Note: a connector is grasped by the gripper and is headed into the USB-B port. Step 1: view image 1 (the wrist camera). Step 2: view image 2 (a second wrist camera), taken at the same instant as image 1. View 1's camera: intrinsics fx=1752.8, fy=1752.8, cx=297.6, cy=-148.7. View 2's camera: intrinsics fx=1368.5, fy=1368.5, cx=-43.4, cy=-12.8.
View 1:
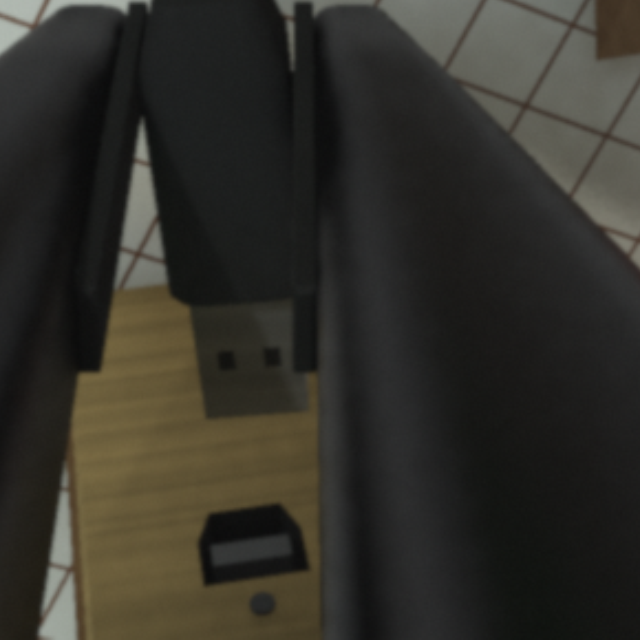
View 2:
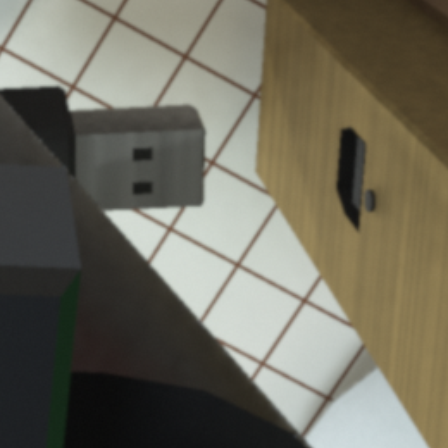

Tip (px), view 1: (258, 386)
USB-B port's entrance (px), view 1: (250, 542)
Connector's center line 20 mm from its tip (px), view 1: (229, 173)
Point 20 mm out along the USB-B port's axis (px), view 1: (238, 340)
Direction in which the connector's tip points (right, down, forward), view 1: [0.10, 0.92, 0.39]
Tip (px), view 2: (197, 148)
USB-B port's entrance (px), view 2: (350, 173)
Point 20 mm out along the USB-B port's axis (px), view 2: (134, 171)
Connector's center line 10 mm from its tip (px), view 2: (91, 153)
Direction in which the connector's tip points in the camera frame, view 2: [1.00, -0.05, 0.00]
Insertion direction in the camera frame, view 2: [1.00, 0.01, 0.01]
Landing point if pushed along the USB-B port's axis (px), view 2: (345, 150)
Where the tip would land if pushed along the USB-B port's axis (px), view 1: (266, 521)

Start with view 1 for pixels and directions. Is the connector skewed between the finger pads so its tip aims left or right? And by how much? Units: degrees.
6 deg right

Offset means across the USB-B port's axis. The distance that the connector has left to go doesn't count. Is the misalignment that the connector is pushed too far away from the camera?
Yes

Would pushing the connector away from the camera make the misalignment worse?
Yes

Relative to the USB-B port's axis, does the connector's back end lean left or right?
Left

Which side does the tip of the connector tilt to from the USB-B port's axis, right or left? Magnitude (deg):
3 deg right

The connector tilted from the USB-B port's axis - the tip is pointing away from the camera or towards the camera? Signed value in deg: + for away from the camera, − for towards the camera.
0

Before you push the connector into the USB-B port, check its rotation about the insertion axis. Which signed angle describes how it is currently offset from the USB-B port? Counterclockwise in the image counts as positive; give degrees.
-9°

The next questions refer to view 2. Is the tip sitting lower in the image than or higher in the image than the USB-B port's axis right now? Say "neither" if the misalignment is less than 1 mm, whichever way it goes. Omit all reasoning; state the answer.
Higher

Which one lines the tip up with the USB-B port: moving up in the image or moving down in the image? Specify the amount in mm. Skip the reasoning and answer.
2.1 mm down
